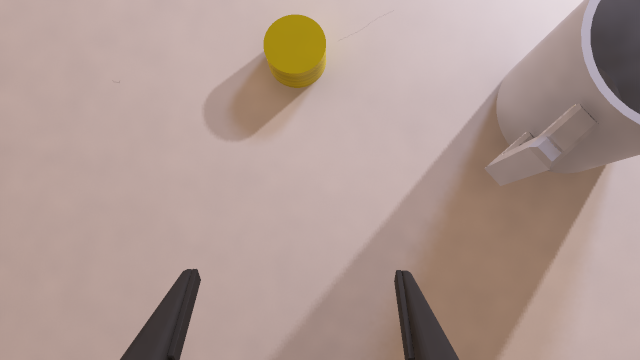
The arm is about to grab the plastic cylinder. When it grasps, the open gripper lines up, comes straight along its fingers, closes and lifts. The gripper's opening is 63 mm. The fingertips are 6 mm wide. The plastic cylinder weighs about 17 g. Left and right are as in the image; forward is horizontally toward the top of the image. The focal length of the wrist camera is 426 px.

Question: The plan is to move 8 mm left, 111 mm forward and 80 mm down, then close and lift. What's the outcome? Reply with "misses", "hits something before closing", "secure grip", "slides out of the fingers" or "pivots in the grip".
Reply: secure grip
